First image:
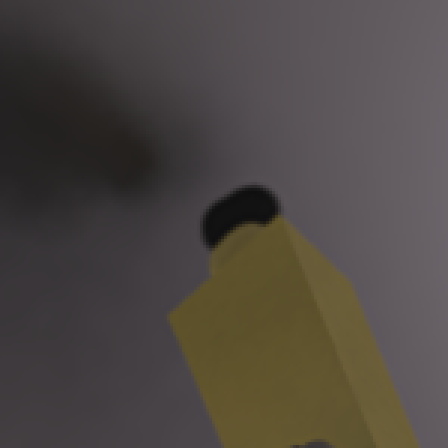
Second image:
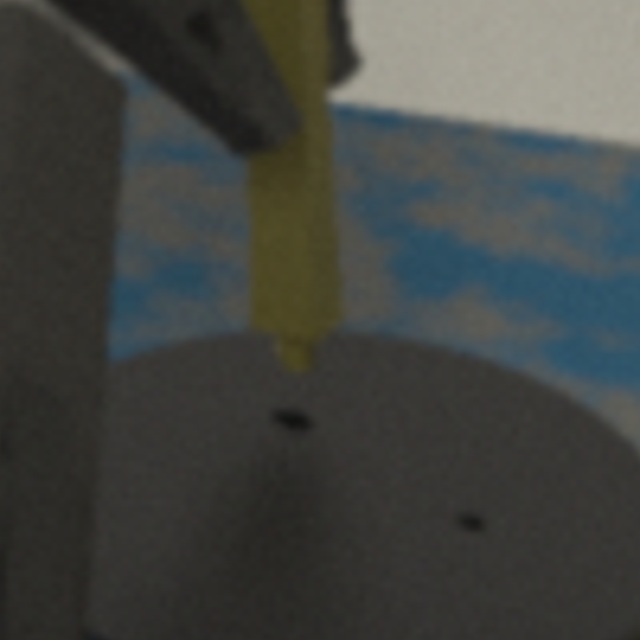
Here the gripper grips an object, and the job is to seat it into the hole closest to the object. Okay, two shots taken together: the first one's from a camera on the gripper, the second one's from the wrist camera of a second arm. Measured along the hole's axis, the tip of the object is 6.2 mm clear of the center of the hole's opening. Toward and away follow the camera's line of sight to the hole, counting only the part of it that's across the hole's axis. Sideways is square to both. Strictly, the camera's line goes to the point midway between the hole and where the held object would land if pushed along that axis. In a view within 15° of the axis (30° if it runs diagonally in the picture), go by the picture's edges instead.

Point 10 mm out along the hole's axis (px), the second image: (299, 342)
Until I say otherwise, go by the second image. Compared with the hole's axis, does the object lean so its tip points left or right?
Right
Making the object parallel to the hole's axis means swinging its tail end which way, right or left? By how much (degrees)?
6 degrees right
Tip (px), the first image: (241, 253)
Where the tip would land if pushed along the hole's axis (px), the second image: (295, 412)
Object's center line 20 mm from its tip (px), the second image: (292, 204)
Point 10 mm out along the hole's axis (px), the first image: (282, 287)
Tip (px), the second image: (298, 365)
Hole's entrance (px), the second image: (293, 419)
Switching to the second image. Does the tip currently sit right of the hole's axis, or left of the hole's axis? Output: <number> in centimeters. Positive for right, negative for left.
0.01
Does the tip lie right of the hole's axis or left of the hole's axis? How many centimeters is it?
0.01 cm right
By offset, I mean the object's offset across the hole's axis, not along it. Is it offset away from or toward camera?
Away
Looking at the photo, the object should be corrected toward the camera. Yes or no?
Yes
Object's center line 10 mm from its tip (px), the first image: (278, 341)
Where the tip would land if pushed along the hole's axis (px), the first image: (217, 213)
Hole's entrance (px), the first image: (241, 221)
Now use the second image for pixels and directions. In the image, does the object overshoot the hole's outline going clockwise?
No.
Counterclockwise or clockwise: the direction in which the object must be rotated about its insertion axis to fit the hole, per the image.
clockwise
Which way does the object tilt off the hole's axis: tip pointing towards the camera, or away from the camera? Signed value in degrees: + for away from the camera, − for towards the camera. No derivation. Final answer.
0
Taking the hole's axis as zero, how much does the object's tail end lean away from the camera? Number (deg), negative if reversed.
0
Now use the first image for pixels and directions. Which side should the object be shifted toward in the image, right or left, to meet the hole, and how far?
Right, 1.0 mm
